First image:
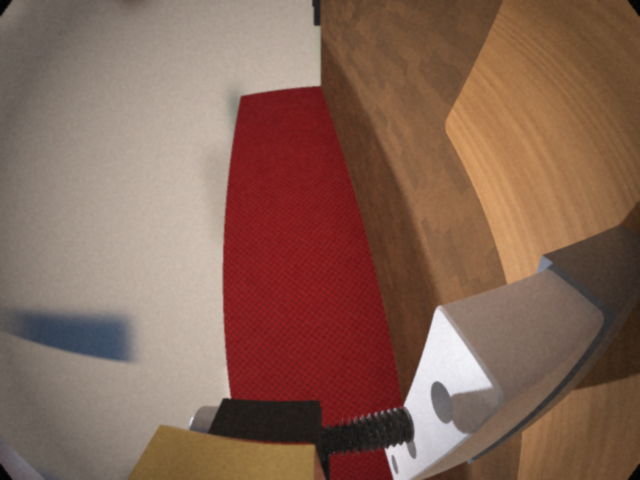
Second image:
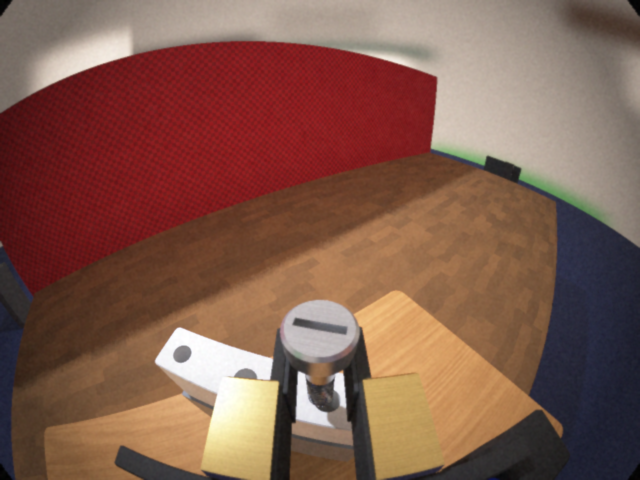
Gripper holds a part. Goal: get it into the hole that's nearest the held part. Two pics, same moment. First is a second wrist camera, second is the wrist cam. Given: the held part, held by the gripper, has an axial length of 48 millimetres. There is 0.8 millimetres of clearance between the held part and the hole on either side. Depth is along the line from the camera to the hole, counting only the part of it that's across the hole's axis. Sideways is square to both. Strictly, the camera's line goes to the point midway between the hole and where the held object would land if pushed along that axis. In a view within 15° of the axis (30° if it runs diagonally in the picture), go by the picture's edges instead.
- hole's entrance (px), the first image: (441, 402)
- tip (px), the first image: (407, 423)
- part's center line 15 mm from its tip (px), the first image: (344, 438)
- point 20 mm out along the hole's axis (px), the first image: (359, 426)
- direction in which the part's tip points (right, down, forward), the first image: [0.99, -0.12, 0.05]
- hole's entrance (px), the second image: (327, 400)
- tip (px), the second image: (320, 396)
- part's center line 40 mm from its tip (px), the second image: (320, 344)
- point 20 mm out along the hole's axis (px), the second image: (328, 383)
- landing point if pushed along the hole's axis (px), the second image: (320, 402)
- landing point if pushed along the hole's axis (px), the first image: (440, 412)
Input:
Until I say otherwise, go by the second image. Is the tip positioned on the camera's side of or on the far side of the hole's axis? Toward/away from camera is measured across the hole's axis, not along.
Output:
camera's side
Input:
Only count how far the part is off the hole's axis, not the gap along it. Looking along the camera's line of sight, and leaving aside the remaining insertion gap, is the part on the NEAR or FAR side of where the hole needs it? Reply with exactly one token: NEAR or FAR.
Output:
NEAR
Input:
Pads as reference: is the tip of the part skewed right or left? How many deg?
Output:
0°
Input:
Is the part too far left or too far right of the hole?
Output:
left
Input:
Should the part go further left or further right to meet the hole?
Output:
right
